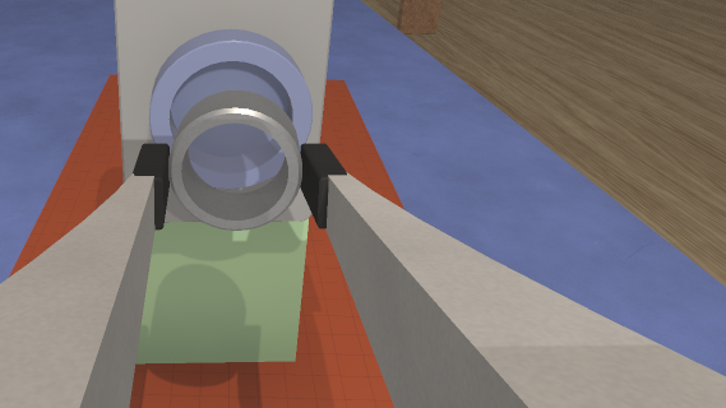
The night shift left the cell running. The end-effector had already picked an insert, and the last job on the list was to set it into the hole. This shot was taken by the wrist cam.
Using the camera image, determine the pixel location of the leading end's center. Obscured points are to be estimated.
(236, 149)
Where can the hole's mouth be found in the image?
(231, 119)
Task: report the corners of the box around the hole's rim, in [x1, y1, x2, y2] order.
[169, 61, 292, 172]
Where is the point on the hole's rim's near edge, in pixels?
(223, 61)
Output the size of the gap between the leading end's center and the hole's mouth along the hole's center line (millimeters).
22.0
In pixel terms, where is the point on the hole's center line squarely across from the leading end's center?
(236, 155)
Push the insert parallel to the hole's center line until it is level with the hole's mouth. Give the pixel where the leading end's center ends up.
(231, 113)
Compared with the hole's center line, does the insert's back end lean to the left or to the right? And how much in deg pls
5 deg left
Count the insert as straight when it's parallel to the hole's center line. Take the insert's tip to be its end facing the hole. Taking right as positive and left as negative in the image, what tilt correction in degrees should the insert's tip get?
-5°
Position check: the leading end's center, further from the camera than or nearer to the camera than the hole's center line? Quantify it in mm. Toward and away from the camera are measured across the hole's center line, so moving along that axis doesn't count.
1.8 mm nearer
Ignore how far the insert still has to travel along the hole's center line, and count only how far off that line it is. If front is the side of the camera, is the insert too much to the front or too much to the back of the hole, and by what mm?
Too much to the front, 1.8 mm.
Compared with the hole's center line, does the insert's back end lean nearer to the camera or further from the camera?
nearer
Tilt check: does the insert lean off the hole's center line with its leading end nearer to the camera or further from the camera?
further
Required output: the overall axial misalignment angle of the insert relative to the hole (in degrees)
7
